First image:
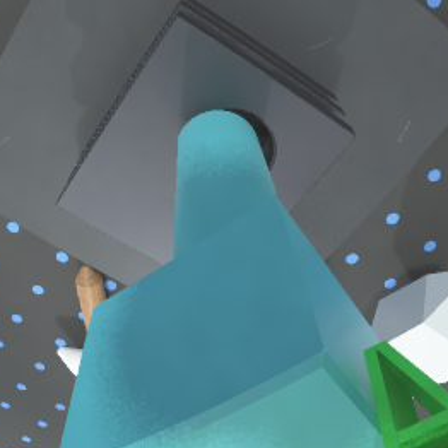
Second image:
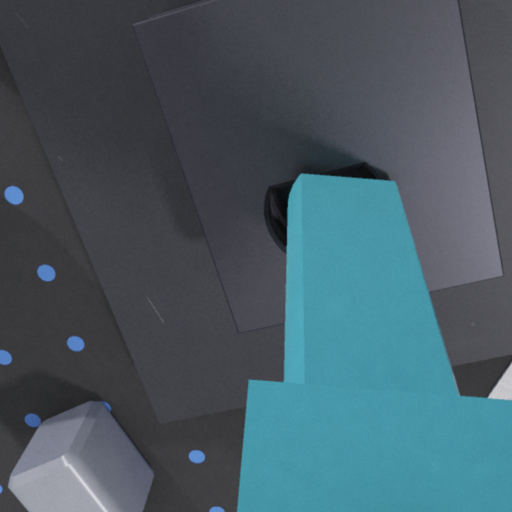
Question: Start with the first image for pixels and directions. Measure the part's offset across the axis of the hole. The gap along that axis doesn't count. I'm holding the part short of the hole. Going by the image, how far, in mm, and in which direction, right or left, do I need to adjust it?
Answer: 4.0 mm, right
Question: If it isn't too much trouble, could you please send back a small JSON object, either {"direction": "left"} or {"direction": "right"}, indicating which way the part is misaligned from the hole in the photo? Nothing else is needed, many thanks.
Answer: {"direction": "left"}
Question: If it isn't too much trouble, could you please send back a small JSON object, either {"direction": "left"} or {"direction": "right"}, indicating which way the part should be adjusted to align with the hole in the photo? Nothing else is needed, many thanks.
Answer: {"direction": "right"}
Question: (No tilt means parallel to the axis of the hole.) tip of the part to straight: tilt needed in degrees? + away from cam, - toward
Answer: -5°
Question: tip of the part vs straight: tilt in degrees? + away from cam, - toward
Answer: +5°
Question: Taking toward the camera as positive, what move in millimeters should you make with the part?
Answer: -1.8 mm
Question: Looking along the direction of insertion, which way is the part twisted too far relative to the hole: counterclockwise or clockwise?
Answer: clockwise
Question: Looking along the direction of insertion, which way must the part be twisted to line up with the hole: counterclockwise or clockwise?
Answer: counterclockwise
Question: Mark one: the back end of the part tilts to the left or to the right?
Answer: right
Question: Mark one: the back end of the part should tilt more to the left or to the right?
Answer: left
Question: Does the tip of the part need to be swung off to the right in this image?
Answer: Yes.
